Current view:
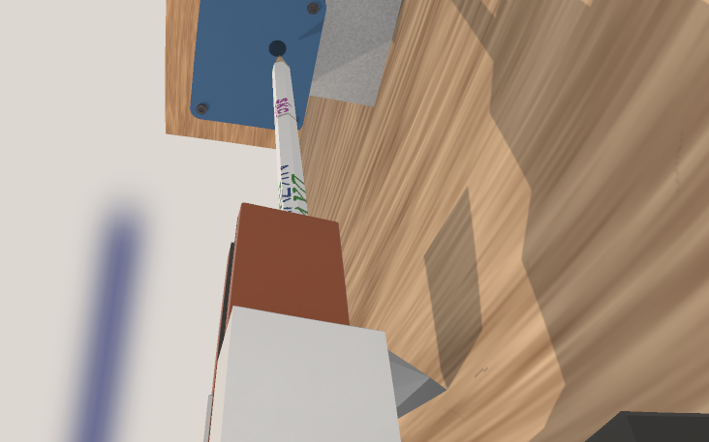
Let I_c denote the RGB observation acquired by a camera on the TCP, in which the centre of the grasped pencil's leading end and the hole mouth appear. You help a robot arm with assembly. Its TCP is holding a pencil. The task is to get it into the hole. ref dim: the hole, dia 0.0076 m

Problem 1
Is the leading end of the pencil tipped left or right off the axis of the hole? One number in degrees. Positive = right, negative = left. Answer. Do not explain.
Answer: -4
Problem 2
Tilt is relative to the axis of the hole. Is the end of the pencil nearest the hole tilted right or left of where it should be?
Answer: left
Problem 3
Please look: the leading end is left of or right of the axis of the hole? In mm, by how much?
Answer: right, 1.3 mm
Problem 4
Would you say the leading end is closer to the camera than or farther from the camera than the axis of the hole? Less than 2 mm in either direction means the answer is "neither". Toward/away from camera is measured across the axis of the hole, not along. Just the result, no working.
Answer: neither
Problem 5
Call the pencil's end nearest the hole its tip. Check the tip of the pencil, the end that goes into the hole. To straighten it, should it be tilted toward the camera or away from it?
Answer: Away from it
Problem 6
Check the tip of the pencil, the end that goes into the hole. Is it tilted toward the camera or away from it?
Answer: Toward the camera
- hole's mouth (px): (277, 48)
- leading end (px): (279, 56)
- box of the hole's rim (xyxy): [268, 40, 286, 56]
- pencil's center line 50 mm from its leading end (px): (284, 109)
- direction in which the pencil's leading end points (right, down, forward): [-0.04, -0.67, 0.74]
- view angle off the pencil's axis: 21 degrees
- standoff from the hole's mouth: 7.1 mm
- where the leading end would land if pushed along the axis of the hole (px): (280, 51)
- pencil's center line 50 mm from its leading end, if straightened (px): (273, 101)
